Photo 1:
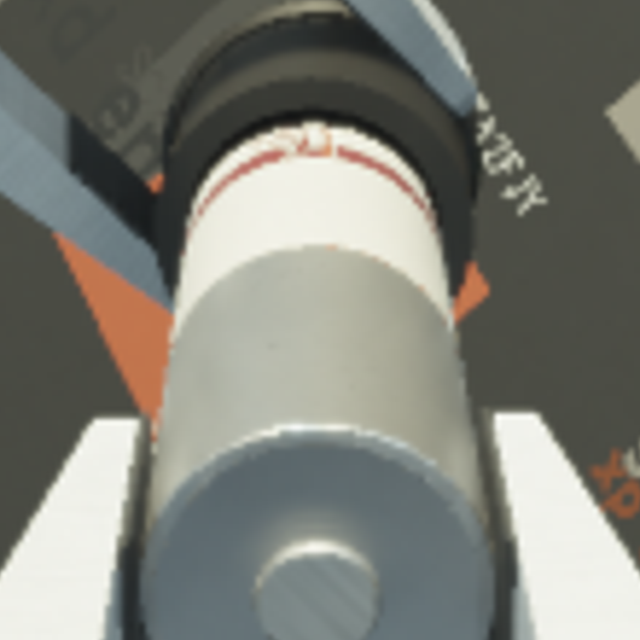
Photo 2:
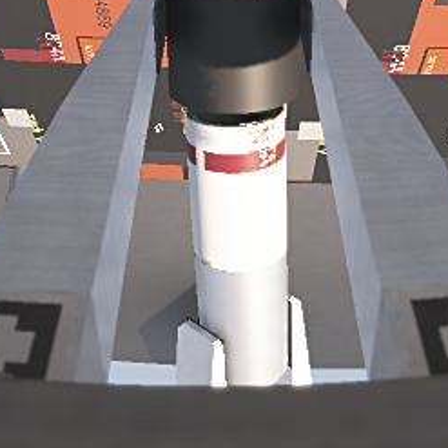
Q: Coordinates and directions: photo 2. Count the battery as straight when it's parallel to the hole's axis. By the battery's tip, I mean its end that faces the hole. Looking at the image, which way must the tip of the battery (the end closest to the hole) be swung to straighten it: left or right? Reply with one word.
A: right
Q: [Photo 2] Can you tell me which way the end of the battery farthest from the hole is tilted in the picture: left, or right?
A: Right
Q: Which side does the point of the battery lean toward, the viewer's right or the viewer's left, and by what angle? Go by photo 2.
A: The viewer's left, 2°
